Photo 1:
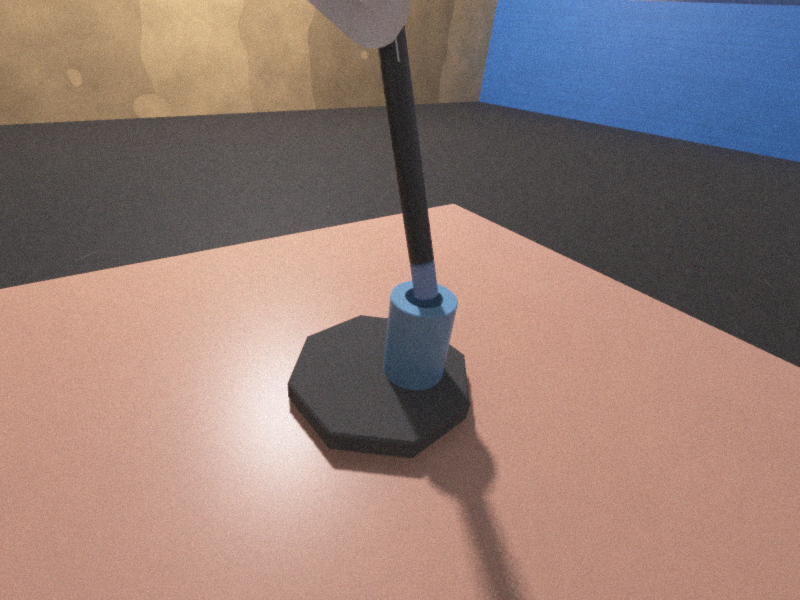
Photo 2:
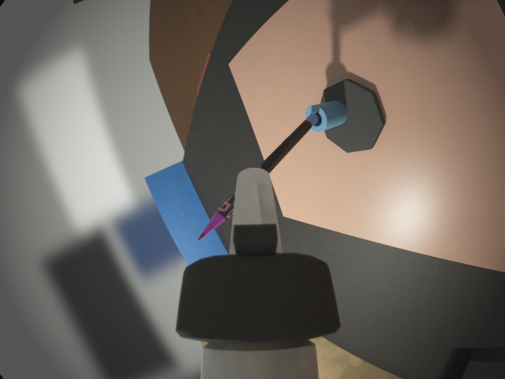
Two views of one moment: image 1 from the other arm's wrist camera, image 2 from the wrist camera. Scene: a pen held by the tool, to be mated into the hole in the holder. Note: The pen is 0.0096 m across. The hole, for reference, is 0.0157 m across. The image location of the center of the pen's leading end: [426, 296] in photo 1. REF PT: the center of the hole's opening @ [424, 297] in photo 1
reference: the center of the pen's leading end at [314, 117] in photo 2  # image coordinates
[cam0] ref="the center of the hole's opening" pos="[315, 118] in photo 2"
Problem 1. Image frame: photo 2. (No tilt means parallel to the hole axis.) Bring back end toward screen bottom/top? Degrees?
Toward screen top, 18°
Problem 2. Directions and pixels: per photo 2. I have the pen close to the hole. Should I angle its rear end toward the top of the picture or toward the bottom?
Top
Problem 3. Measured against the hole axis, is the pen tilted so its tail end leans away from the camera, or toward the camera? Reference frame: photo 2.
Toward
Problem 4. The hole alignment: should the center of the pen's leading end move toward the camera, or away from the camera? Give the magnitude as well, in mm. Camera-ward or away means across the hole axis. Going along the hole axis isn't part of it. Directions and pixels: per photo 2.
Away, 0.4 mm
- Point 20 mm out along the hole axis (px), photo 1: [431, 252]
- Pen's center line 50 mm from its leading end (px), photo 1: [408, 166]
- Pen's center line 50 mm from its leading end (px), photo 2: [286, 145]
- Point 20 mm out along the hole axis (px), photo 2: [301, 123]
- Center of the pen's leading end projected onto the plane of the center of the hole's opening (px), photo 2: [315, 117]
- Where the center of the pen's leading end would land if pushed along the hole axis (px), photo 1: [426, 299]
